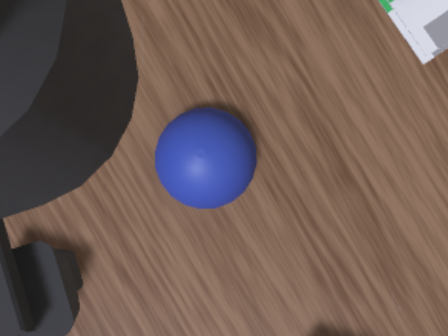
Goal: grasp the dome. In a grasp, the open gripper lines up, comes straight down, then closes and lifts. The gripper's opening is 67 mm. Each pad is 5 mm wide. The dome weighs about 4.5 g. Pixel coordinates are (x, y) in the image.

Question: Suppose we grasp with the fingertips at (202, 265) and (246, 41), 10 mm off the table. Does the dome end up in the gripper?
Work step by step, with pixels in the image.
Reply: Way in: clear.
The fingers overlap it by 5 mm from their tips.
They meet a corner or a slope.
That's too steep for friction to hold.
Answer: No
